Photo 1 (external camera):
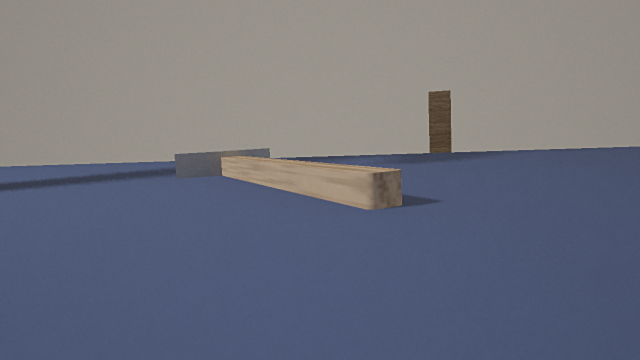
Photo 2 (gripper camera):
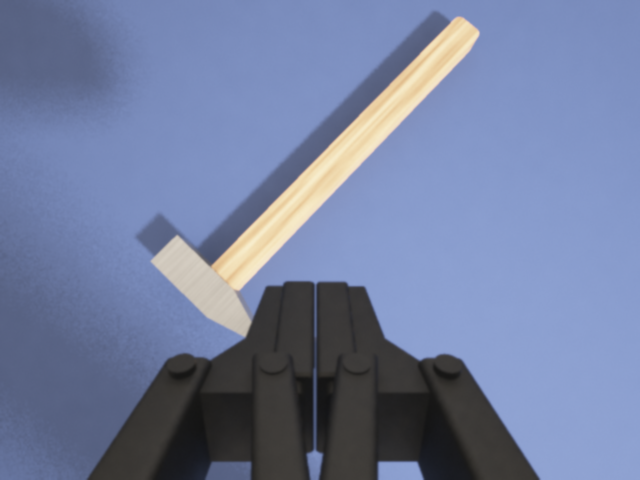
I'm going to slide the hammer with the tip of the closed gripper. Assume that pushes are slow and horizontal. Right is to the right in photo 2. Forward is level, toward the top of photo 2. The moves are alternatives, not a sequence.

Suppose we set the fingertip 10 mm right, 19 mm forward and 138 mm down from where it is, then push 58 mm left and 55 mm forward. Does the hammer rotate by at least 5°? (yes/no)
yes

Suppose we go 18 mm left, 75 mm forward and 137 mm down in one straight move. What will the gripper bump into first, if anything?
The hammer

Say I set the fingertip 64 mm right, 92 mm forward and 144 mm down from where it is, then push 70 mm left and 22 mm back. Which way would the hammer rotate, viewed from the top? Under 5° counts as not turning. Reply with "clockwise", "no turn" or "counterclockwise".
counterclockwise

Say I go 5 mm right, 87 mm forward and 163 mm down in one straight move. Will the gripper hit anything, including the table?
Yes

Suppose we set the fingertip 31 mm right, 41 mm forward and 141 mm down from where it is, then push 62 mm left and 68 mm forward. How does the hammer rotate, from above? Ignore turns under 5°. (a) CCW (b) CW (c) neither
a

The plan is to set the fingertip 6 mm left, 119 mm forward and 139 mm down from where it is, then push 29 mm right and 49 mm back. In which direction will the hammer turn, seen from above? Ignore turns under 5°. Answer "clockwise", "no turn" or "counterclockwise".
clockwise
